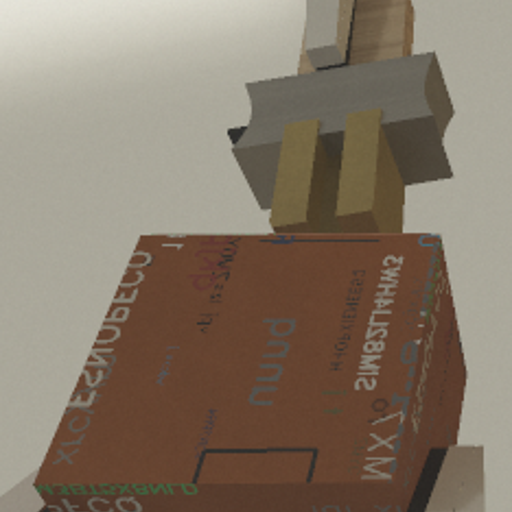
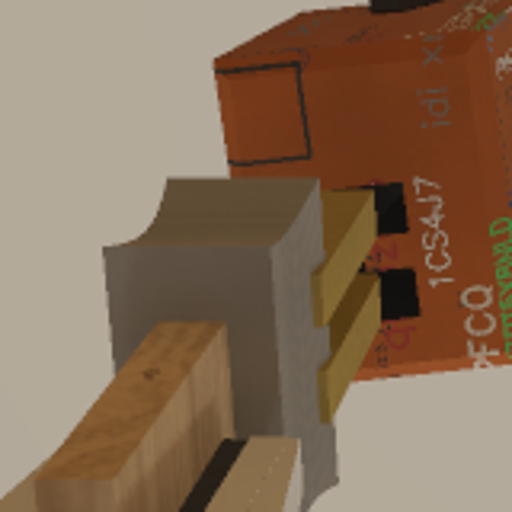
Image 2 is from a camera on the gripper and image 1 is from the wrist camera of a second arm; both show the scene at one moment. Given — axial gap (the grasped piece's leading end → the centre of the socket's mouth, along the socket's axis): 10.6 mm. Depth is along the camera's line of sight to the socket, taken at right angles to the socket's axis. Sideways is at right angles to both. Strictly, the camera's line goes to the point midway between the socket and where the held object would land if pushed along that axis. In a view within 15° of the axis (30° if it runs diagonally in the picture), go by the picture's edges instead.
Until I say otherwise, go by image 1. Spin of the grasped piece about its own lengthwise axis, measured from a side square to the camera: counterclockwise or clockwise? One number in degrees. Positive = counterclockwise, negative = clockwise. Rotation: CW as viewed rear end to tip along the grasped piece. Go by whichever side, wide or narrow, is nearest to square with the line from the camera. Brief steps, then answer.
Across its tip, its midline runs from (288, 259) to (384, 242)
Square to the camera, that would run from (285, 248) to (386, 254)
So it's rolled about 21° clockwise
Answer: -21
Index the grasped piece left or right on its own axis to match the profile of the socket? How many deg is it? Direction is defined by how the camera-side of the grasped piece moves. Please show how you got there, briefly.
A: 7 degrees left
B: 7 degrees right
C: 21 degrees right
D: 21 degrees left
Across its tip, its midline runs from (288, 259) to (384, 242)
Matched to the socket, that would run from (286, 255) to (385, 246)
So it's rolled about 7° left
Answer: B
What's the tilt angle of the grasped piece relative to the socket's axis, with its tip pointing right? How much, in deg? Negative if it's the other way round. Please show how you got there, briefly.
Tip at (336, 251)
50 mm back along its center line: (360, 27)
If it were straight, that would be at (398, 22)
The difference has a component of 35.6 px left
At about 6.23 px/mm, that's 35.6 / 6.23 = 5.7 mm
Its rear end leans asin(5.7 / 50) = 7° that way, so its tip points right
Answer: 7
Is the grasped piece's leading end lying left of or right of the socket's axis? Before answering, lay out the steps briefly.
Tip at (336, 251), socket at (292, 312)
Gap along the axis ≈ 10.6 mm
Pushed straight in, it lands at (319, 313)
Its miss has a component of 26.2 px right
Scale that way ≈ 8.0 px/mm
Offset = 26.2 / 8.0 = 3.3 mm
Answer: right
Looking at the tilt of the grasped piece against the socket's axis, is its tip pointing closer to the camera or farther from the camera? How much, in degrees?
3 degrees closer
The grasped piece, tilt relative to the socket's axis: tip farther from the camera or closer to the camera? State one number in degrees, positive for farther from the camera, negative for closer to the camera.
-3
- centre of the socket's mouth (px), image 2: (342, 257)
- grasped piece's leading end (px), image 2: (307, 254)
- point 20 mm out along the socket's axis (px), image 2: (286, 319)
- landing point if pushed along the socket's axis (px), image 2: (335, 225)
